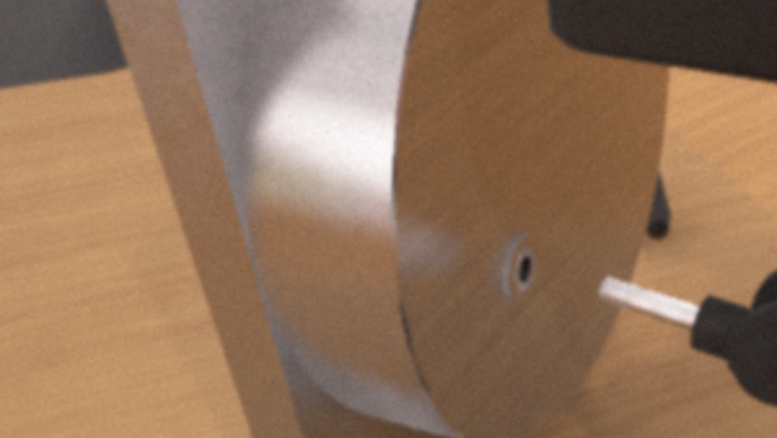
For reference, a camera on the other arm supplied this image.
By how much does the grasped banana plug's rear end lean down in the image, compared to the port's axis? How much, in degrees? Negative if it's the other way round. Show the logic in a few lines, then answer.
Tip at [603, 287]
20 mm back along its center line: [712, 325]
If it were straight, that would be at [716, 314]
The difference has a component of 11.8 px down in the image
At about 6.24 px/mm, that's 11.8 / 6.24 = 1.9 mm
Its rear end leans asin(1.9 / 20) = 5° that way, so its tip points up in the image
So: +5
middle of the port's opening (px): [524, 269]
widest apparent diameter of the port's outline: 27 px
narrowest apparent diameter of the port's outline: 11 px
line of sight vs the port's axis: 65°
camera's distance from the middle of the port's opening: 18.4 cm
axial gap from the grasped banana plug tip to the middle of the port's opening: 12.8 mm
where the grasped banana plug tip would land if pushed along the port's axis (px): [533, 271]
